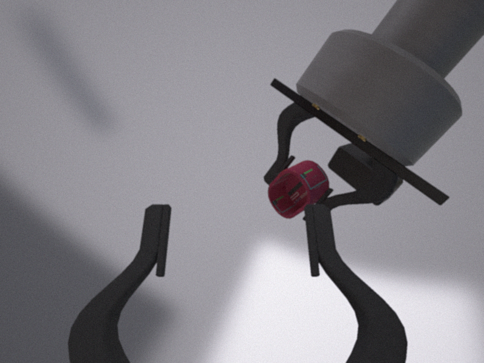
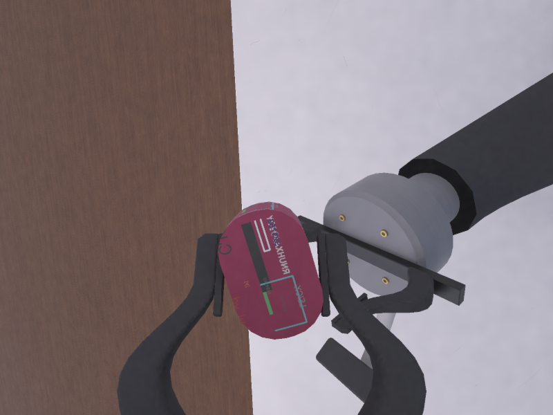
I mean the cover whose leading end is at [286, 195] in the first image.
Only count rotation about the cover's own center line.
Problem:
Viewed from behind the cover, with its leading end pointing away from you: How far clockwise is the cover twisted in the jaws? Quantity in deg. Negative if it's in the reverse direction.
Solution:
-17
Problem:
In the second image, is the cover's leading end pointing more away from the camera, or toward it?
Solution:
Away
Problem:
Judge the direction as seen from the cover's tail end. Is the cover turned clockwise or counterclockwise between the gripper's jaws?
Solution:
Counterclockwise
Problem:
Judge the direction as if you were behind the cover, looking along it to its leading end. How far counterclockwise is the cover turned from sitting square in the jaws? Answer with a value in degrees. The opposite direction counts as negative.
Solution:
17
